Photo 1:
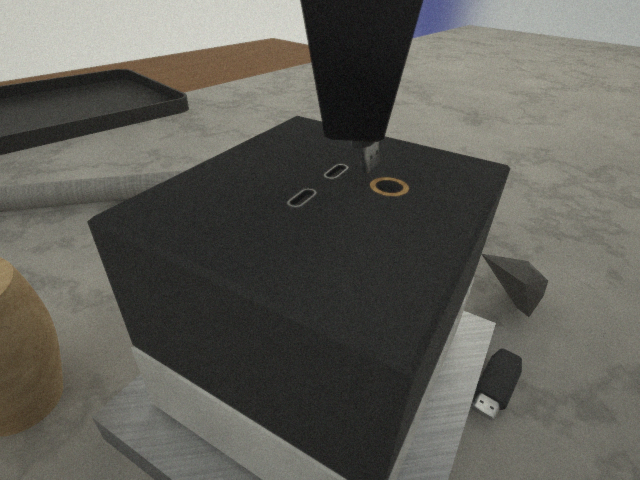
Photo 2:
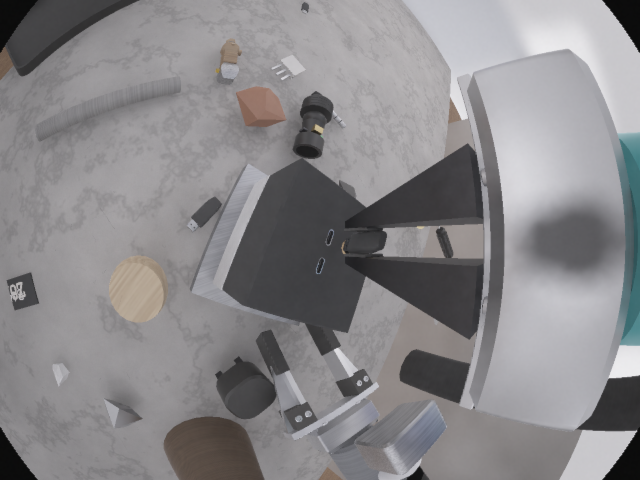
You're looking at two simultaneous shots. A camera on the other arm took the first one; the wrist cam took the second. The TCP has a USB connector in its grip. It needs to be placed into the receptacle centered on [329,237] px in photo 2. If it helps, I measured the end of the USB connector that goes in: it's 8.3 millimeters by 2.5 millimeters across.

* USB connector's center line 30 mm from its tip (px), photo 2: (379, 240)

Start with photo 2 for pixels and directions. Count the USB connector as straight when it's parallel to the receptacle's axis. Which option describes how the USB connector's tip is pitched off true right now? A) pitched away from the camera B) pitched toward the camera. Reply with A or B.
A

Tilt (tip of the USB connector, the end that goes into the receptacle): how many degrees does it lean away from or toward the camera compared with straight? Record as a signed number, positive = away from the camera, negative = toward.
12°
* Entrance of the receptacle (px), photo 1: (336, 171)
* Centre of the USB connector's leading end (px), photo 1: (370, 167)

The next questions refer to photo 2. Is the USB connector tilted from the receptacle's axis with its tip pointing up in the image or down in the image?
Down

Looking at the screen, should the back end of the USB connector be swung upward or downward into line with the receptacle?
downward
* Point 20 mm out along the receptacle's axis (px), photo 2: (355, 236)
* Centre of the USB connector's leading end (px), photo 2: (345, 244)
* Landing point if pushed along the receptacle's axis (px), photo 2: (341, 244)

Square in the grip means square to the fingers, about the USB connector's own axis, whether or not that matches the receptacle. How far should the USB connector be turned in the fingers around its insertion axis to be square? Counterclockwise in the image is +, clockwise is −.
23°
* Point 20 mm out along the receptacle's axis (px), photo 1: (340, 96)
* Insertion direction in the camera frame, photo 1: [-0.03, 0.81, 0.59]

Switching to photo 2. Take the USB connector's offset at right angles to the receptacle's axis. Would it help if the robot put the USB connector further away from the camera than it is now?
No

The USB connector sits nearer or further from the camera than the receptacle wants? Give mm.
Further, 8.9 mm.
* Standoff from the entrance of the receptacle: 3.9 mm
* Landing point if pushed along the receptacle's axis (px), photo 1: (369, 180)

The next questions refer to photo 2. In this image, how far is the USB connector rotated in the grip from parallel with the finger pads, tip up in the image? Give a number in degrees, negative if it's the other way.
-4

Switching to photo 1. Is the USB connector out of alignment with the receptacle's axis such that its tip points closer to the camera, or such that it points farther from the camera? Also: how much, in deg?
Closer, 4°

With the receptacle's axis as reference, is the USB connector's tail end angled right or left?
Left
